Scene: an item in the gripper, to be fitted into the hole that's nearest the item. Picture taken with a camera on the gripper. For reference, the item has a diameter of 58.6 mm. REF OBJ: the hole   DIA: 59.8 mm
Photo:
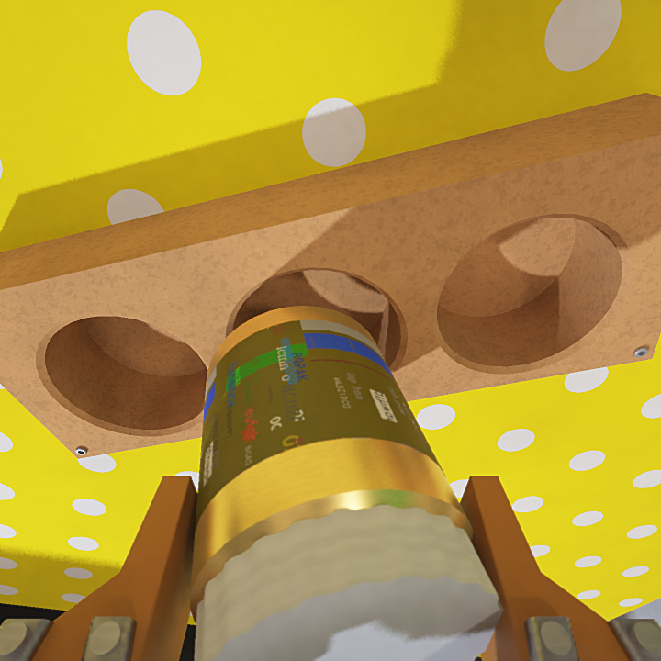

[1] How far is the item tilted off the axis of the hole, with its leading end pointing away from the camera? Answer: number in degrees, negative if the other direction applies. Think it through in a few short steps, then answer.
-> If it were straight, the item would be seen about 45° from end-on
It's seen about 39° from end-on
Its tail end leans 45 - 39 = 6° closer to the camera, so its leading end points farther from the camera
Answer: 6
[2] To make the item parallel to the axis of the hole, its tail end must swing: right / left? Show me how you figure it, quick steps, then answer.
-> Leading end at (296, 379)
50 mm back along its center line: (323, 508)
If it were straight, that would be at (289, 524)
The difference has a component of 34.3 px right
At about 4.13 px/mm, that's 34.3 / 4.13 = 8.3 mm
Its tail end leans asin(8.3 / 50) = 10° that way, so its leading end points left
Answer: left
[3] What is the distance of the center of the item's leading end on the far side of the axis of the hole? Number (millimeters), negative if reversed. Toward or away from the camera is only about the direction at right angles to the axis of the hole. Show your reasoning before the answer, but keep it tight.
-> Leading end at (296, 379), hole at (317, 346)
Gap along the axis ≈ 11.6 mm
Pushed straight in, it lands at (297, 356)
Its miss has a component of 10.0 px farther from the camera
Scale that way ≈ 2.11 px/mm
Offset = 10.0 / 2.11 = 4.7 mm
Answer: 4.7
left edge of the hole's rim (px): (231, 344)
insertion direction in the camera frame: [-0.03, -0.62, 0.78]
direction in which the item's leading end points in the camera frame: [-0.20, -0.52, 0.83]
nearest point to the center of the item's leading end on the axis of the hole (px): (317, 369)
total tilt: 12°
